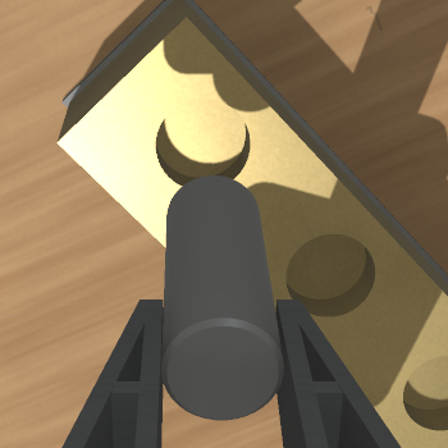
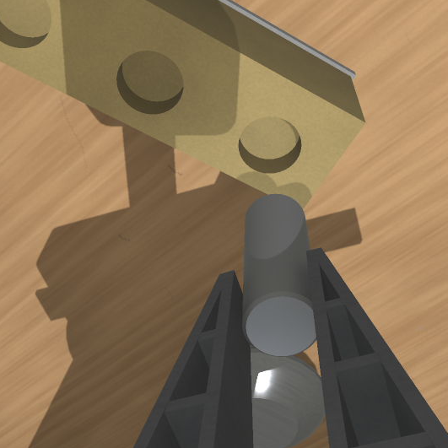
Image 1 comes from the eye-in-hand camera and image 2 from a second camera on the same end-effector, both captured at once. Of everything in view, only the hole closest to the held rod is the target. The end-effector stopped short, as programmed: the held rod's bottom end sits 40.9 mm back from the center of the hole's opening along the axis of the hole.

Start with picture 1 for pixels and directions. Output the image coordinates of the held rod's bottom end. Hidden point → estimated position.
x=213, y=216
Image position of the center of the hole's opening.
x=203, y=145
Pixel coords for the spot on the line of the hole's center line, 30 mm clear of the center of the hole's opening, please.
x=213, y=191
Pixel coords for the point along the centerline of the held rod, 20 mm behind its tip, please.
x=216, y=278
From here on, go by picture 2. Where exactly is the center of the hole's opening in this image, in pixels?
x=269, y=145
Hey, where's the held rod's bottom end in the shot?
x=275, y=220
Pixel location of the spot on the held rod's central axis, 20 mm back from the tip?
x=277, y=262
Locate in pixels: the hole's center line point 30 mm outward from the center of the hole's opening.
x=271, y=199
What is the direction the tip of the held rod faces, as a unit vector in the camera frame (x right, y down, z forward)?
[0.00, -0.46, 0.89]
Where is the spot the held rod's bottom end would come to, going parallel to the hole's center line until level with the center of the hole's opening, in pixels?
x=271, y=143
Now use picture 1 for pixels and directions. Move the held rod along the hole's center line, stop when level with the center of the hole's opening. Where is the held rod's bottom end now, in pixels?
x=198, y=148
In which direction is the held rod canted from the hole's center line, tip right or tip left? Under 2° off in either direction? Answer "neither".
Right
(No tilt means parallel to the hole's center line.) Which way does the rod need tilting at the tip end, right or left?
Left
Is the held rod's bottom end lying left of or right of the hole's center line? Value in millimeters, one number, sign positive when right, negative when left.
-0.9
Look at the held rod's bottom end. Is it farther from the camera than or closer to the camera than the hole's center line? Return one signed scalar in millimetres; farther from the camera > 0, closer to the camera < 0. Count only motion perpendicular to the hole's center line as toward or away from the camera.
0.4
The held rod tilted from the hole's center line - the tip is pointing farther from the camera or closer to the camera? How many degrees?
6° closer
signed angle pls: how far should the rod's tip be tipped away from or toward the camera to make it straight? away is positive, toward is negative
+6°
